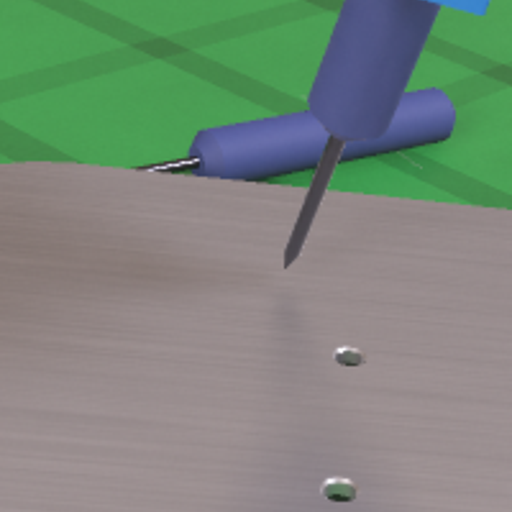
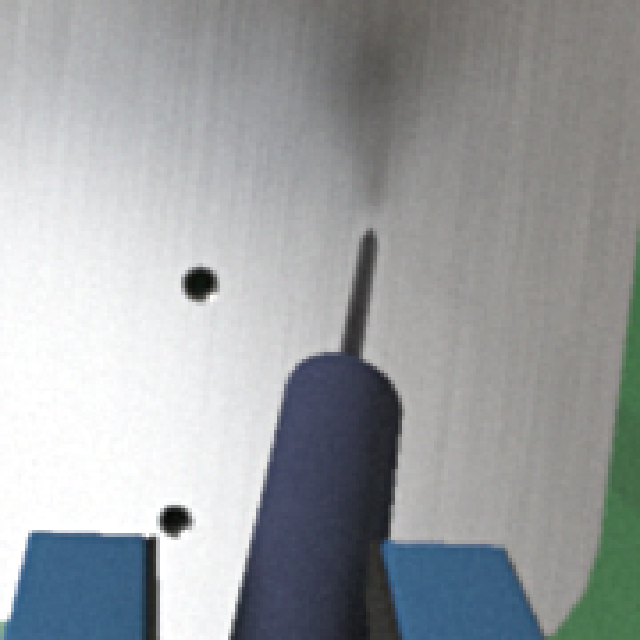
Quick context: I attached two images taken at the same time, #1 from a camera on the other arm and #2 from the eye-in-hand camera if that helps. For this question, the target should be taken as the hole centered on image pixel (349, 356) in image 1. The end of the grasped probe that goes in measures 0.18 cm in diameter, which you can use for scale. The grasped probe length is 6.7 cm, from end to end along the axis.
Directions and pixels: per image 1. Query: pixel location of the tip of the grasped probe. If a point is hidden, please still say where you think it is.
(285, 268)
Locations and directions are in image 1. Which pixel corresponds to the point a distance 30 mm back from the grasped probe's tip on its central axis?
(371, 56)
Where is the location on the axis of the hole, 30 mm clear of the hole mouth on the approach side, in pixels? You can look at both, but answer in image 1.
(378, 88)
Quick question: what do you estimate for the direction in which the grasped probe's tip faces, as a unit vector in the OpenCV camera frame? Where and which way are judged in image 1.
[-0.38, 0.67, 0.64]
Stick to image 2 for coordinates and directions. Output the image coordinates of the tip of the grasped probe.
(371, 227)
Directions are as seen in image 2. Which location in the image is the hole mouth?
(200, 284)
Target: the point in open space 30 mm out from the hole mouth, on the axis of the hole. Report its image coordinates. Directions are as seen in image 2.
(213, 469)
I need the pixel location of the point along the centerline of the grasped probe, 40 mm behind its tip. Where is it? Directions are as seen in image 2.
(311, 592)
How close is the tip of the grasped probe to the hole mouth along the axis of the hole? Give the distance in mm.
1.6 mm
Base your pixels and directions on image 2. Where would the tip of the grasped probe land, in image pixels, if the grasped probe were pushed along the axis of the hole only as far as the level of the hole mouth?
(368, 221)
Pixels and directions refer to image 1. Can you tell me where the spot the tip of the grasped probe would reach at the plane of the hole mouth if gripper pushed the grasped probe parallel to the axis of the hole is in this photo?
(284, 280)
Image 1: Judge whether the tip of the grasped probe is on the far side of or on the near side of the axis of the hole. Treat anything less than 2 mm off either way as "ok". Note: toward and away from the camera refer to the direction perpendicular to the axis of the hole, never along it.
Far side
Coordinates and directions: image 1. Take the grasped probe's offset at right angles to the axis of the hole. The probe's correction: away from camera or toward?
Toward the camera.
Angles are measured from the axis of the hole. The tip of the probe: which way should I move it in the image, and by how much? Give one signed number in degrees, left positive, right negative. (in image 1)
-13°
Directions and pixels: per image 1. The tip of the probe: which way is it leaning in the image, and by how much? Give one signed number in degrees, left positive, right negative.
13°
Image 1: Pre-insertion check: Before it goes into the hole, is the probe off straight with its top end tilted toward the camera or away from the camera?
Its top end is tilted 13° toward the camera.
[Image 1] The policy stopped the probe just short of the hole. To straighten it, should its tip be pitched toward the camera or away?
Its tip should be pitched toward the camera.
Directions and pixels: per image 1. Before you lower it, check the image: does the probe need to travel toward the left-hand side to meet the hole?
No
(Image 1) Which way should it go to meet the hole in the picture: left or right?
Right
